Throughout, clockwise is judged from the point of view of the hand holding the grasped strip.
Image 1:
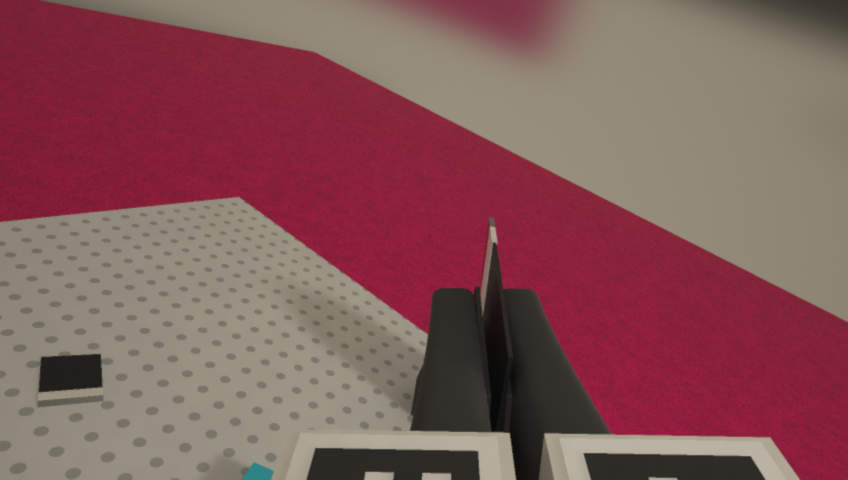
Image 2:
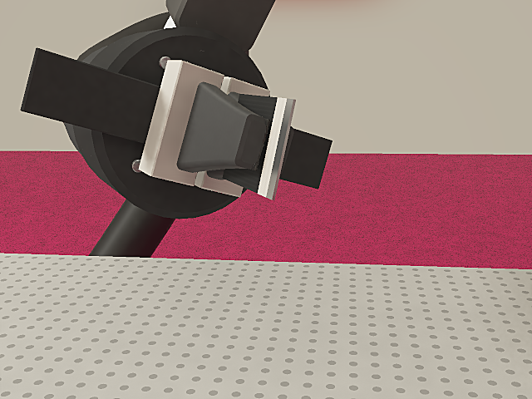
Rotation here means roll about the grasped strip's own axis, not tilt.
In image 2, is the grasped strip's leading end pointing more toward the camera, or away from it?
Toward
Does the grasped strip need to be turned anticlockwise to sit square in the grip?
Yes
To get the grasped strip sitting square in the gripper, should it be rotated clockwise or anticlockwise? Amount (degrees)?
Anticlockwise, 4°
